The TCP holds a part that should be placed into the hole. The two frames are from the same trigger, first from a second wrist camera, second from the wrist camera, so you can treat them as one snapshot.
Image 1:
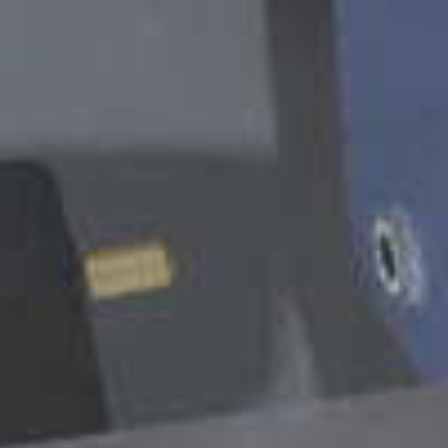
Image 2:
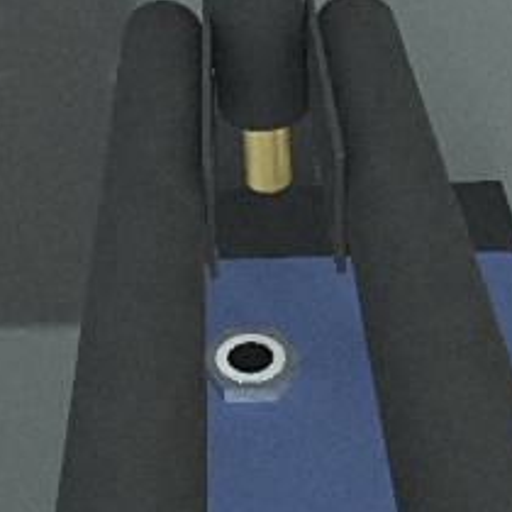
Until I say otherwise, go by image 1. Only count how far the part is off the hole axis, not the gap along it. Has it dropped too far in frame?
No
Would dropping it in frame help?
Yes
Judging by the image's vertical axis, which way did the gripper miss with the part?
Up
